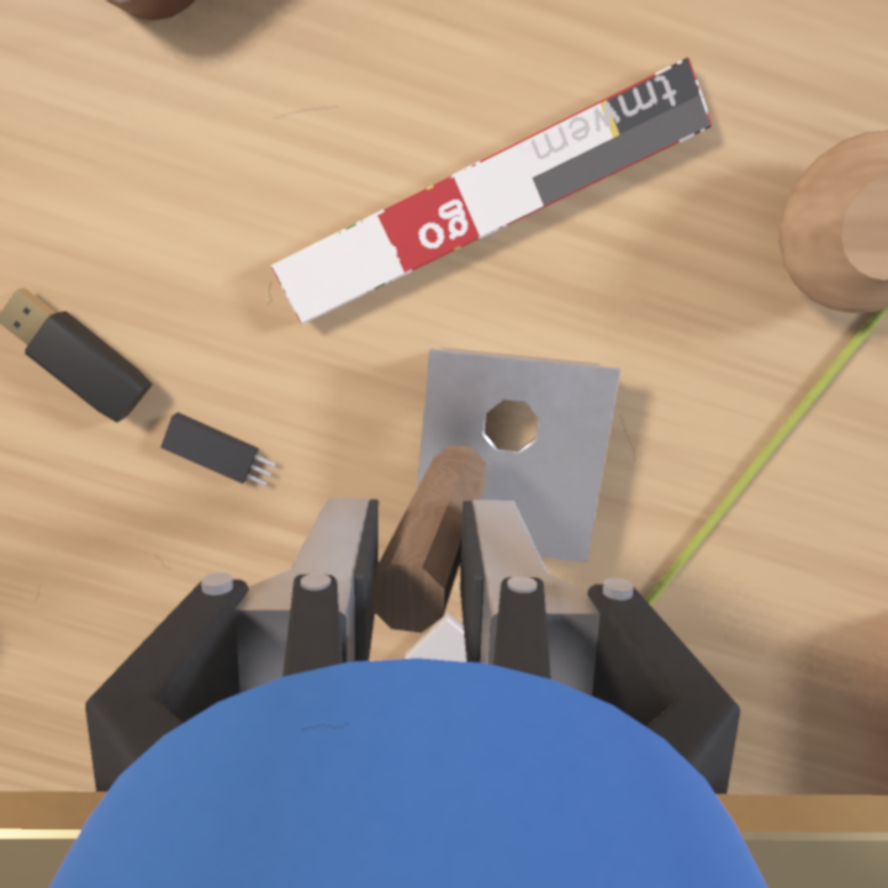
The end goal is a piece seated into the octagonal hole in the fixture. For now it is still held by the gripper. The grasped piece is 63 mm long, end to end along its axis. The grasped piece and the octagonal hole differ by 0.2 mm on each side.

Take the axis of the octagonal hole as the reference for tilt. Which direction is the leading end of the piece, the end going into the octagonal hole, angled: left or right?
right
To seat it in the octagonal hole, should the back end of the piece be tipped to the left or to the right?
right
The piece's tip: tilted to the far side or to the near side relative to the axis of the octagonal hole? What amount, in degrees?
2 degrees to the near side
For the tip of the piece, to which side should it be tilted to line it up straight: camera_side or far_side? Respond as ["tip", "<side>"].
["tip", "far_side"]
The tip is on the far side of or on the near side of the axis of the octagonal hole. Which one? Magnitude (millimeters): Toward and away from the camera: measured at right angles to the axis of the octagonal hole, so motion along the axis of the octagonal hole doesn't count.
7.4 mm to the far side
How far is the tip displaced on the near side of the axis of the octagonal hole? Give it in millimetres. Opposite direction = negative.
-7.4
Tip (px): [459, 471]
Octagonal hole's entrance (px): [511, 426]
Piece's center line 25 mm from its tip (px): [442, 512]
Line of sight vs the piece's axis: 24 degrees
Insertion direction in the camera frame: [0.04, -0.31, 0.95]
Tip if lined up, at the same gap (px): [513, 442]
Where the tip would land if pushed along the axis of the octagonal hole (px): [460, 453]
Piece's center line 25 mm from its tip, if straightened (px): [456, 508]
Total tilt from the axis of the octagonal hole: 8 degrees
